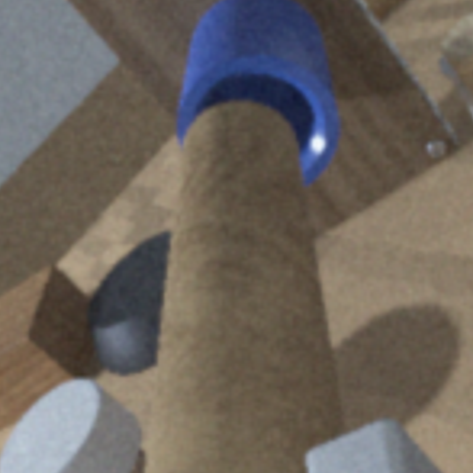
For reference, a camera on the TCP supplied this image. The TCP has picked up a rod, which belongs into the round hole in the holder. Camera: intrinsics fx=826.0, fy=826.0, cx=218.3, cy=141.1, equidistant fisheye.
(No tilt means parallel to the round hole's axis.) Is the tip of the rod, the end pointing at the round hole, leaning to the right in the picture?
No
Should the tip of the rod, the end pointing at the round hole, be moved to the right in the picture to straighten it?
Yes
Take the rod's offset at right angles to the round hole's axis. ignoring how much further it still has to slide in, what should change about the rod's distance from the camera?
make it farther
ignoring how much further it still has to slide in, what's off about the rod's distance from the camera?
it's too close
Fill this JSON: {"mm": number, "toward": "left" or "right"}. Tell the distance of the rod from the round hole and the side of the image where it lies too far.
{"mm": 4, "toward": "left"}
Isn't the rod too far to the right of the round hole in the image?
No
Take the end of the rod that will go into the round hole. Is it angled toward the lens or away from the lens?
Away from the lens
